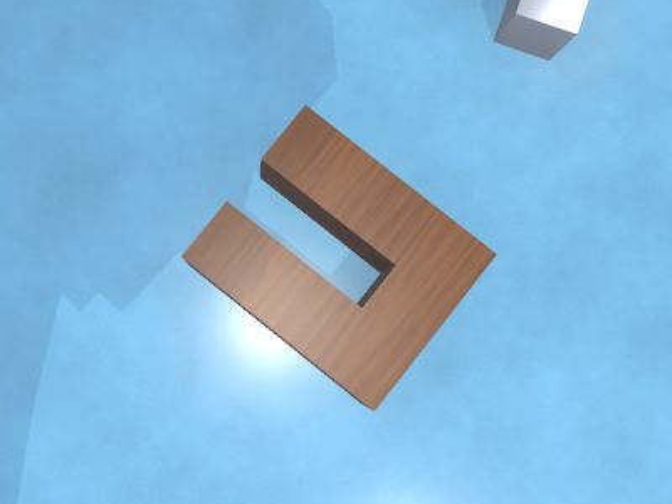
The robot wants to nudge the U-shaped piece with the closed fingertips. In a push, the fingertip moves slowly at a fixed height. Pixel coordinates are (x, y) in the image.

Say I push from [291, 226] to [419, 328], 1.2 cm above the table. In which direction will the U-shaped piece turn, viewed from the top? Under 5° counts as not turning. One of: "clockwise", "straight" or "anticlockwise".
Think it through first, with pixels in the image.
In the image, it goes mostly right.
The center of mass is at [341, 265].
The push's line passes through the center of mass.
Pushing right, through the center of mass, slides it with almost no turn.
Answer: straight
